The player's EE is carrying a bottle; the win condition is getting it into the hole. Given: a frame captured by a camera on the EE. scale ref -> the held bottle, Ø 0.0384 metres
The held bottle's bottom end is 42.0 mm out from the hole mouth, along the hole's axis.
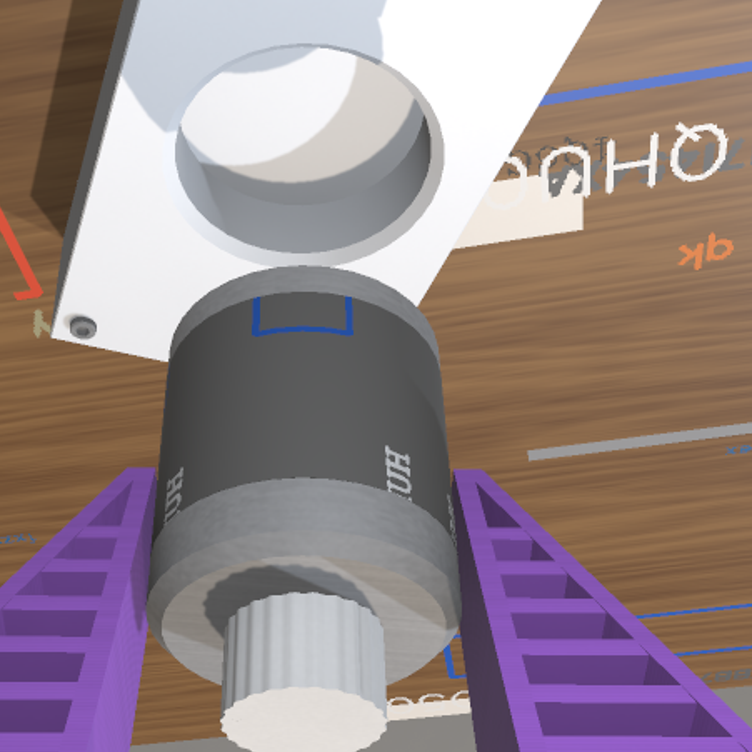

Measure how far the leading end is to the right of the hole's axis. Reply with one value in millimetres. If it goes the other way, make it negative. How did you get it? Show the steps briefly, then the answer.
Leading end at (304, 354), hole at (303, 167)
Gap along the axis ≈ 42.0 mm
Pushed straight in, it lands at (298, 163)
Its miss has a component of 5.1 px to the left
Scale that way ≈ 6.07 px/mm
Offset = 5.1 / 6.07 = 0.8 mm
=> -0.8
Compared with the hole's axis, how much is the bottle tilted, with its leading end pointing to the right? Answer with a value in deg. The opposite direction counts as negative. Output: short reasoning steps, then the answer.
Leading end at (304, 354)
50 mm back along its center line: (303, 664)
If it were straight, that would be at (313, 667)
The difference has a component of 9.3 px to the left
At about 8.39 px/mm, that's 9.3 / 8.39 = 1.1 mm
Its back end leans asin(1.1 / 50) = 1° that way, so its leading end points to the right
=> 1
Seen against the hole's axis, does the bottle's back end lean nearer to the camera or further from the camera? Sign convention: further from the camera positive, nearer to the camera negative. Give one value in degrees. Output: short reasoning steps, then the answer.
Leading end at (304, 354)
50 mm back along its center line: (303, 664)
If it were straight, that would be at (313, 667)
The difference has a component of 3.5 px nearer to the camera
At about 3.87 px/mm, that's 3.5 / 3.87 = 0.9 mm
Its back end leans asin(0.9 / 50) = 1° that way, so its leading end points further from the camera
=> -1
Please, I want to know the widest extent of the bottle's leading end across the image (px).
238
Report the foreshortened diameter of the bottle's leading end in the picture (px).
163
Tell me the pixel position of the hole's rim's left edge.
(175, 171)
